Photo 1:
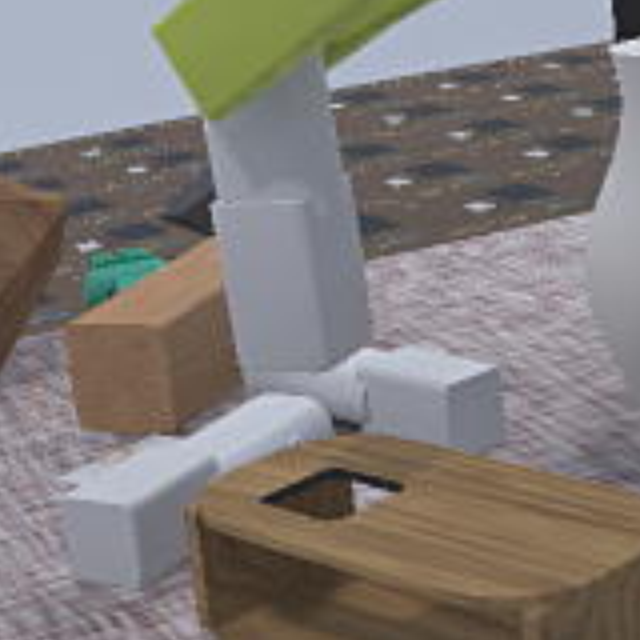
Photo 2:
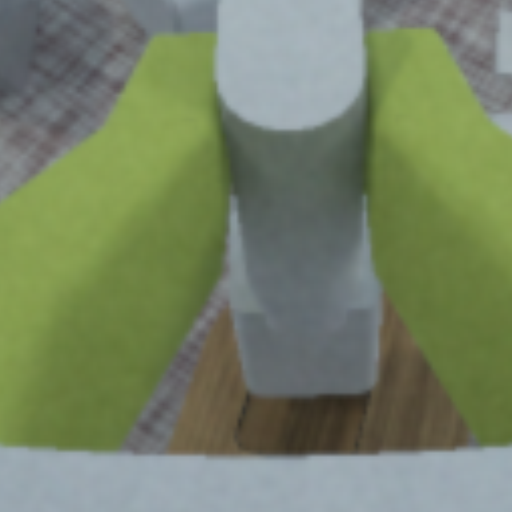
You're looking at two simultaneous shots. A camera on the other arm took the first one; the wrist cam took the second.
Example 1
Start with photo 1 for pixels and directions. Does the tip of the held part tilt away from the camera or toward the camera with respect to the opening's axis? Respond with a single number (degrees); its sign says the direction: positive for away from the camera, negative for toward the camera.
1
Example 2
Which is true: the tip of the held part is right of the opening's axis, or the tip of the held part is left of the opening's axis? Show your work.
Tip at [308, 354], opening at [332, 493]
Gap along the axis ≈ 22.4 mm
Pushed straight in, it lands at [323, 490]
Its miss has a component of 8.6 px left
Scale that way ≈ 6.42 px/mm
Offset = 8.6 / 6.42 = 1.3 mm
Answer: left
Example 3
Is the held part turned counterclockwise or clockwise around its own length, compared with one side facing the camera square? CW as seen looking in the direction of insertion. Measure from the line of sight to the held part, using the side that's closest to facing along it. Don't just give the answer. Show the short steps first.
Across its tip, its midline runs from [265, 353] to [352, 355]
Square to the camera, that would run from [257, 362] to [359, 345]
So it's rolled about 34° clockwise
Answer: clockwise
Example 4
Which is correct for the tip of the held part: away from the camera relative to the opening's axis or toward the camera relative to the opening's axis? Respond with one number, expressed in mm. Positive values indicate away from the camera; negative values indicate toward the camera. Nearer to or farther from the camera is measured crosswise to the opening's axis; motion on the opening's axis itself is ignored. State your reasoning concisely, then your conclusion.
Photo 1: tip at [308, 354], opening at [332, 493]
Photo 2: tip at [310, 339], opening at [305, 407]
Let g be the gap along the axis, d the offset away from photo 1's camera, and s the offset to the right in photo 1
s ≈ -1.3 mm
In photo 1 it looks 21.4 mm out along the axis: 0.93 g + 0.36 d = 21.4
In photo 2 it looks 0.6 mm across the axis (right is positive): 0.83 d + 0.56 s = 0.6
Solving: g = 22.4 mm, d = 1.6 mm
Answer: 1.6
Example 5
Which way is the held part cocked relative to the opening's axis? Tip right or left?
right
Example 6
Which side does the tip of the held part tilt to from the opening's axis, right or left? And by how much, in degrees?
3° right
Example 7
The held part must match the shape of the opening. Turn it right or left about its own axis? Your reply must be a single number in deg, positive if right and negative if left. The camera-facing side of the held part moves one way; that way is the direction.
-15
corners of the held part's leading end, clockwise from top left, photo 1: [238, 370], [291, 336], [377, 338], [326, 373]
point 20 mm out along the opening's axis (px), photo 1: [319, 371]
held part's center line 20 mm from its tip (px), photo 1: [286, 227]
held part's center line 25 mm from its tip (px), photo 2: [304, 248]
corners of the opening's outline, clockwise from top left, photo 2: [264, 345], [374, 369], [348, 472], [233, 446]
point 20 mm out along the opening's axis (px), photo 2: [305, 360]
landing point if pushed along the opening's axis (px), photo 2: [309, 395]
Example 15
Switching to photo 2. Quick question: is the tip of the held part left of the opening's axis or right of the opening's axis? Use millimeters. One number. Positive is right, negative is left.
0.6
